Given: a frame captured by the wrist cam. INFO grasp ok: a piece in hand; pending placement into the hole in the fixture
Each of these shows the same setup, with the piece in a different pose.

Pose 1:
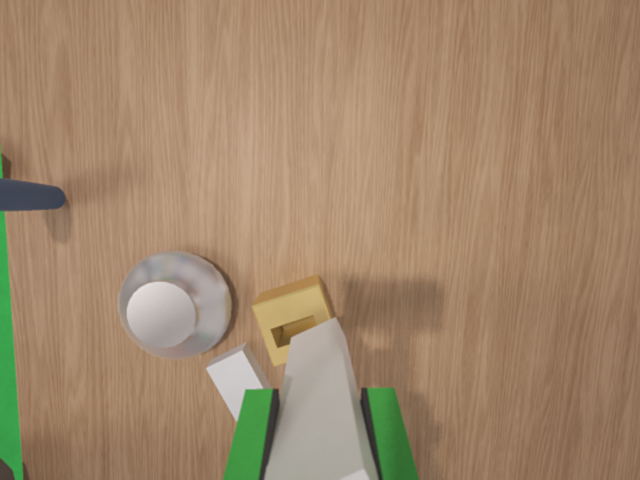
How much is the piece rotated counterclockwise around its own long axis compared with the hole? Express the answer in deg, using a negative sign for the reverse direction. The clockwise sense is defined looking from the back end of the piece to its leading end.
+7
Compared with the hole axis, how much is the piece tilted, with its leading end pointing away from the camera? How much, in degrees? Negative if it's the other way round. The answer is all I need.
-1
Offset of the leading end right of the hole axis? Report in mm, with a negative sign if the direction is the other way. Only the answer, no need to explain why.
+15.2
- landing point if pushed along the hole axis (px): (318, 327)

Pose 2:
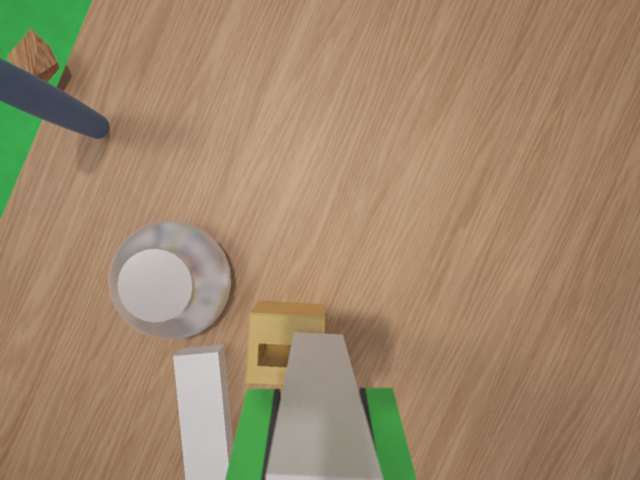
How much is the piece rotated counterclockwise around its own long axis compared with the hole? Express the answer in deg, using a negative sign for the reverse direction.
0
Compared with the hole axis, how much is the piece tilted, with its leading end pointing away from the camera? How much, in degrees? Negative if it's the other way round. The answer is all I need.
0
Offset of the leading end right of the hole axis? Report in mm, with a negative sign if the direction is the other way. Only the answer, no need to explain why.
+21.2
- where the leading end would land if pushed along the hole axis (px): (317, 343)

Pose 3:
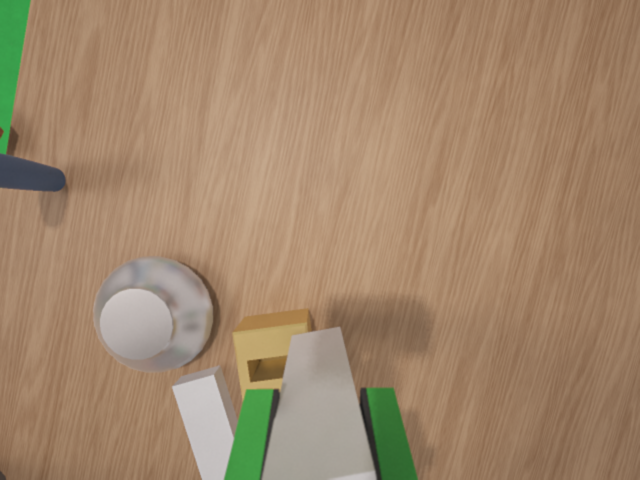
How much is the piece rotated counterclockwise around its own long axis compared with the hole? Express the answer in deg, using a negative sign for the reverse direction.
+3
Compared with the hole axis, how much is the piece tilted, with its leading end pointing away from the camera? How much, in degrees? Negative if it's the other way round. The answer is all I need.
0
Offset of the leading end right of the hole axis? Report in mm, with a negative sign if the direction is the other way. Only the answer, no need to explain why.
+25.2
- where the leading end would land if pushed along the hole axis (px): (318, 340)

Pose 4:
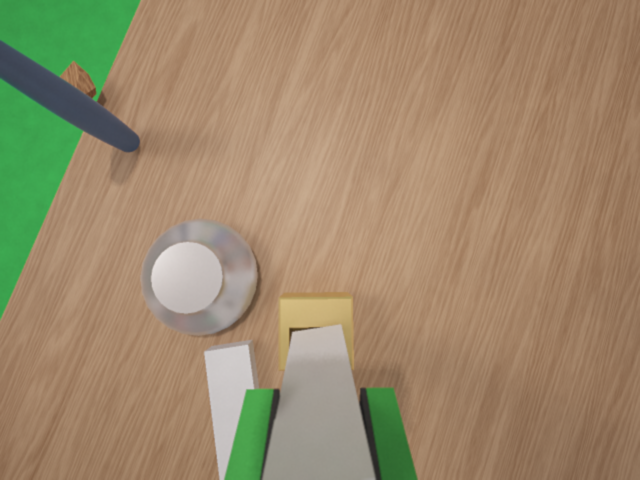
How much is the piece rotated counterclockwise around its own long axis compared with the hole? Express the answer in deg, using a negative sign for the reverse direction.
+9
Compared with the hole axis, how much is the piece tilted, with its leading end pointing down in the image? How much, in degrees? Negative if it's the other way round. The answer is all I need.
-10
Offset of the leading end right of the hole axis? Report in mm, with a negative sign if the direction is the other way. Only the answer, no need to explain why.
+3.2
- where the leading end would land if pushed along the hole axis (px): (318, 338)
